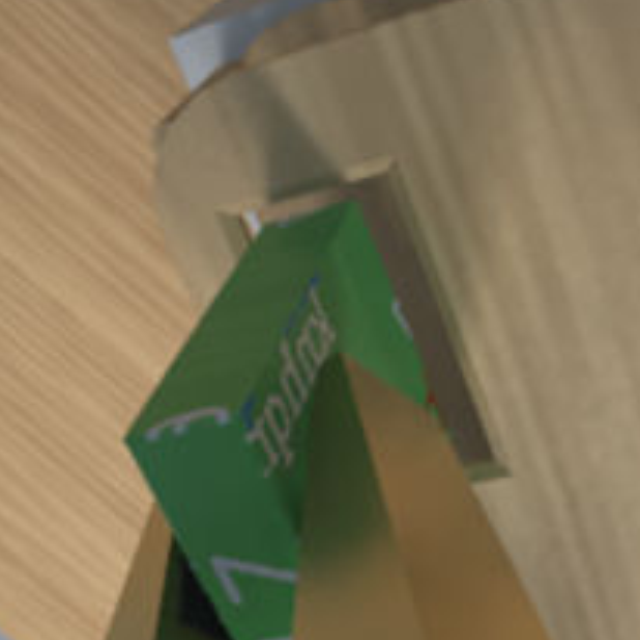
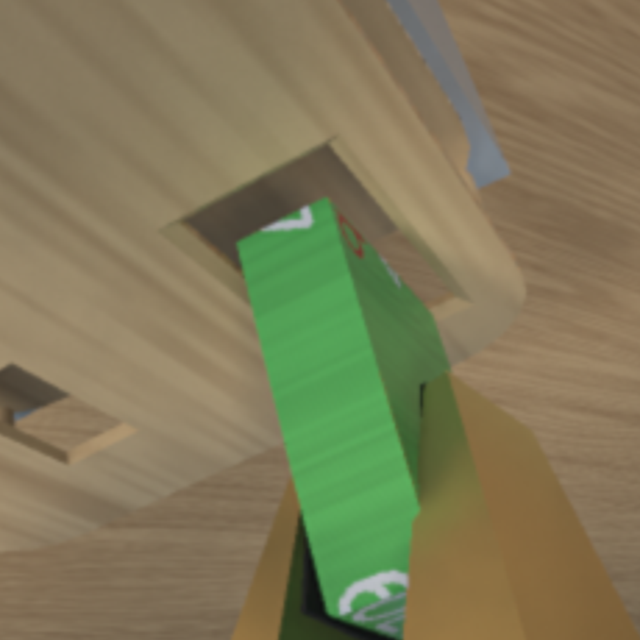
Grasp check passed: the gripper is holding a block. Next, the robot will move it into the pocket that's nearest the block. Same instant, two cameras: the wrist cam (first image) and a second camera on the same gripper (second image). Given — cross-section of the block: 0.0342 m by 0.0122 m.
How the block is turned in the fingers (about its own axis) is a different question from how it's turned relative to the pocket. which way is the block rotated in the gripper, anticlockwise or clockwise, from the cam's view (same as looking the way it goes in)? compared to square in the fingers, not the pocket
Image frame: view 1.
clockwise
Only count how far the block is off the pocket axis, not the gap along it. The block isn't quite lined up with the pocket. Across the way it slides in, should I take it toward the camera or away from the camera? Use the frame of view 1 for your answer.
away
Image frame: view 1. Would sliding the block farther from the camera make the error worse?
No
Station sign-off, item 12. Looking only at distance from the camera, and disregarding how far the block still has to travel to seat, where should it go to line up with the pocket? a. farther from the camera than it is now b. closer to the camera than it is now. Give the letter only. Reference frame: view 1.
a
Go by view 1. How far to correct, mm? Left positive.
-1.7 mm
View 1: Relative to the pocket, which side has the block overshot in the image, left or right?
Left
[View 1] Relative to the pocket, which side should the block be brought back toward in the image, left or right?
Right
